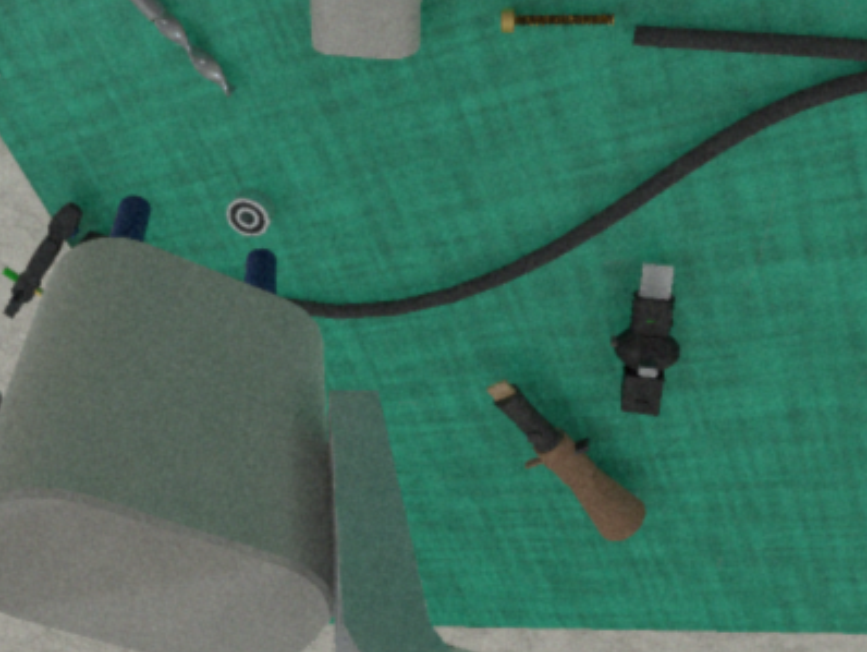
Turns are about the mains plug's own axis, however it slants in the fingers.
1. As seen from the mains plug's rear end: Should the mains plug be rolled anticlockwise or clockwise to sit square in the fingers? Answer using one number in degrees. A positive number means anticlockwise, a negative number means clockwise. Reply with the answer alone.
27.6
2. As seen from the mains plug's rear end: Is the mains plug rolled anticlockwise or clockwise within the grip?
Clockwise
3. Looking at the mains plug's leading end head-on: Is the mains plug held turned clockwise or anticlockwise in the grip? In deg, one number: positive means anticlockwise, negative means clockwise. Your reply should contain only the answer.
27.6
